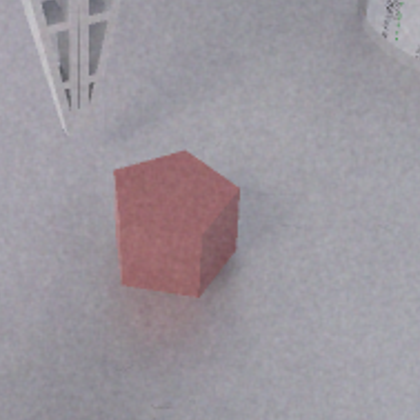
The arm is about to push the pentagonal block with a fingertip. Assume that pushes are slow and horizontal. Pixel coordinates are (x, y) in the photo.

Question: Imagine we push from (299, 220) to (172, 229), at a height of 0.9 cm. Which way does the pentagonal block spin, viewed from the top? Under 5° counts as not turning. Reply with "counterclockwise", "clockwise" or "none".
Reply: none
